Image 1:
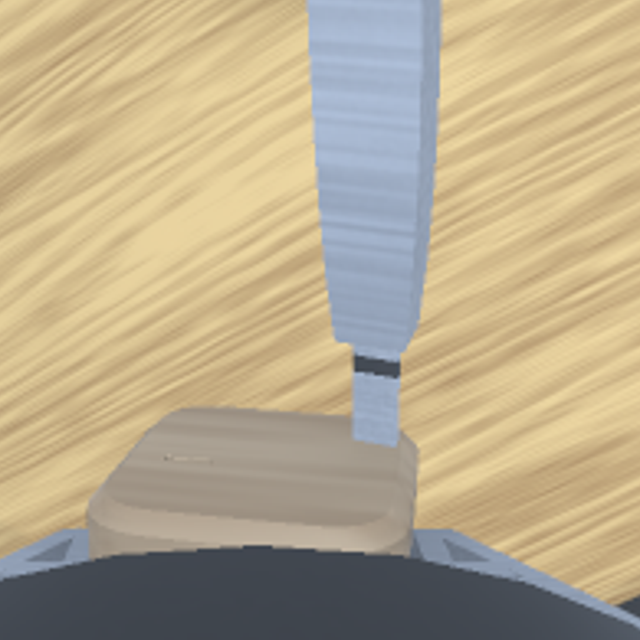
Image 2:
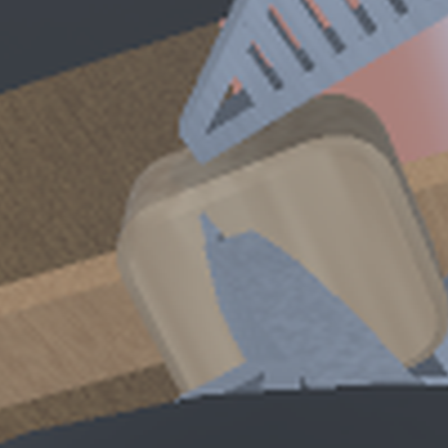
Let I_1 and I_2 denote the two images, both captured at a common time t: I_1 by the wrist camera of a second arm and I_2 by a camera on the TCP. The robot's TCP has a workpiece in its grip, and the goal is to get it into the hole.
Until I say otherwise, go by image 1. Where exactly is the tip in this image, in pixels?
x=375, y=441
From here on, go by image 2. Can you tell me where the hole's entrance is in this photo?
x=329, y=341
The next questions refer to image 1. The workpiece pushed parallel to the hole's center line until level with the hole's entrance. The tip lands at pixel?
x=374, y=449
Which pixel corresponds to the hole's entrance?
x=188, y=460
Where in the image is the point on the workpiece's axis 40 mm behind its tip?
x=376, y=43
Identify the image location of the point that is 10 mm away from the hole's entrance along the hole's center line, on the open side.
x=187, y=360
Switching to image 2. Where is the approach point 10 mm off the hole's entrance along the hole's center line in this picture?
x=333, y=385
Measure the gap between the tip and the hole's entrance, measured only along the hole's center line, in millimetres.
0.8 mm
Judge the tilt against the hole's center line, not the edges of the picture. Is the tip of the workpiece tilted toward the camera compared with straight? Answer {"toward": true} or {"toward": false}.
{"toward": false}
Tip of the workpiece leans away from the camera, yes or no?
Yes
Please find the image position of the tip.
x=206, y=233
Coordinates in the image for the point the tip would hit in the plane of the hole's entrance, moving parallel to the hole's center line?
x=206, y=229
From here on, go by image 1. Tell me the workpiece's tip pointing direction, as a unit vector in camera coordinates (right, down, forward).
[0.06, 0.83, 0.56]
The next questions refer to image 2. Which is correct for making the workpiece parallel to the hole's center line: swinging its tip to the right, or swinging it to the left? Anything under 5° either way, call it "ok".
right
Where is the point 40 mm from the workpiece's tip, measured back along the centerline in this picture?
x=320, y=372
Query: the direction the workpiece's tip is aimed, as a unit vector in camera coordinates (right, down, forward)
[-0.35, -0.24, 0.90]
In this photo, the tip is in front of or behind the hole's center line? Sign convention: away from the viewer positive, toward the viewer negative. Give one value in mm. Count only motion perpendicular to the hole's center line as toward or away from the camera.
-13.0
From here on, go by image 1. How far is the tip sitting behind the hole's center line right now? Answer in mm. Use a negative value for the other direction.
4.1
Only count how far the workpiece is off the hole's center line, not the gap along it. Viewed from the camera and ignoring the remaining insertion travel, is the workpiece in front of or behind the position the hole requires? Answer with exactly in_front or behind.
behind
